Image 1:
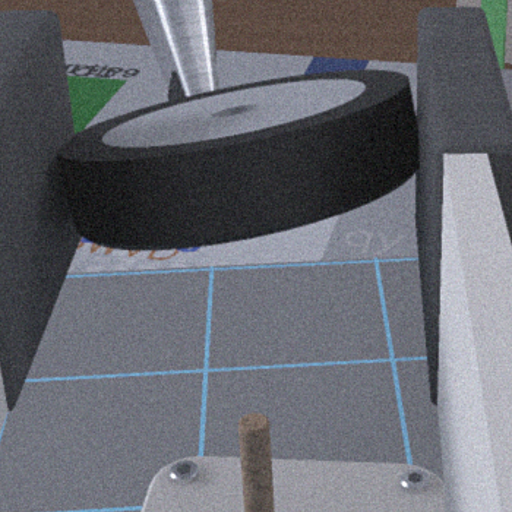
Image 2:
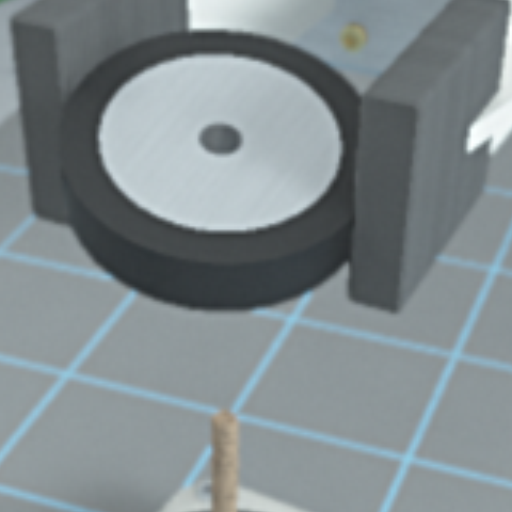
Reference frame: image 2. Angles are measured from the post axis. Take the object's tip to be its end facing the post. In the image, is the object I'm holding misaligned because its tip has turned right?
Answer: No
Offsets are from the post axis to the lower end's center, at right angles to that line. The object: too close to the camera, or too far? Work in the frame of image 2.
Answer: Too far
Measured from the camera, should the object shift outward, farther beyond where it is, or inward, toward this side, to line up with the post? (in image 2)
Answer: Inward
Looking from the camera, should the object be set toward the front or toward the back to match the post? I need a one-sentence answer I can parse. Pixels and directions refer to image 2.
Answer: It should be set toward the front.
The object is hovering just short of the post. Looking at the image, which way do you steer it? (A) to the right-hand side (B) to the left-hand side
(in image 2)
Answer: A
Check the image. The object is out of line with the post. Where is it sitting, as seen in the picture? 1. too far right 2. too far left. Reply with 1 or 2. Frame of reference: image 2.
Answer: 2
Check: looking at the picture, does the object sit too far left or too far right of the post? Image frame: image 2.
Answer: Too far left
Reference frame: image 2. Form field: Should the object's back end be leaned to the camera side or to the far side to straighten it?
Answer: The back end should be leaned 17° to the far side.
